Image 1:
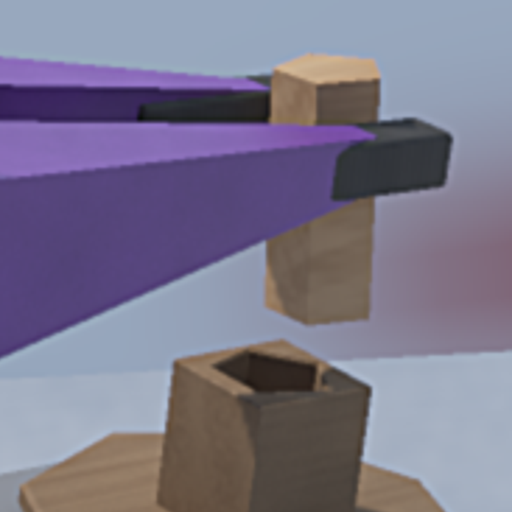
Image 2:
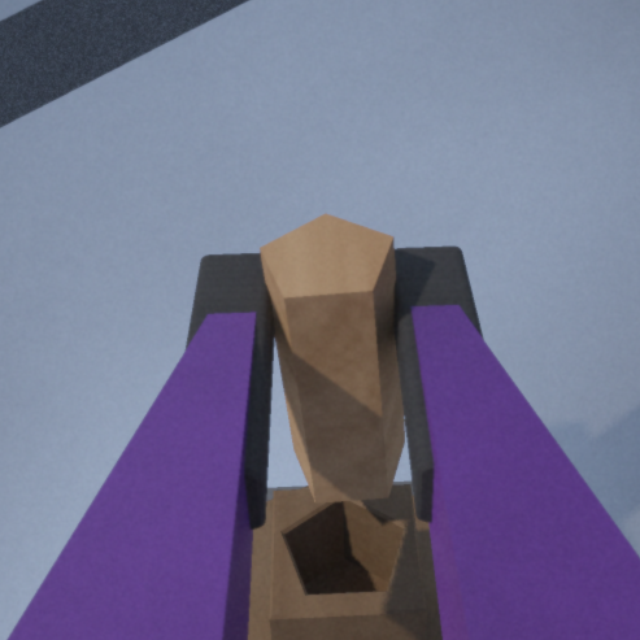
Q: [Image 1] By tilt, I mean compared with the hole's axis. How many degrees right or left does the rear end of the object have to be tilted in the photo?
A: 5° right.
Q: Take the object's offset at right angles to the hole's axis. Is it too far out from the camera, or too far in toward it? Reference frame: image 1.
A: Too far out from the camera, 4.2 mm.
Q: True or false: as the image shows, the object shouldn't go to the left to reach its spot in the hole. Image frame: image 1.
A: False
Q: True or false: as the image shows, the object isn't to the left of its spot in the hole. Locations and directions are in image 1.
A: True
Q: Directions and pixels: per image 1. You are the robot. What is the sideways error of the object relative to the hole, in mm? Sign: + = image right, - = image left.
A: +6.4 mm
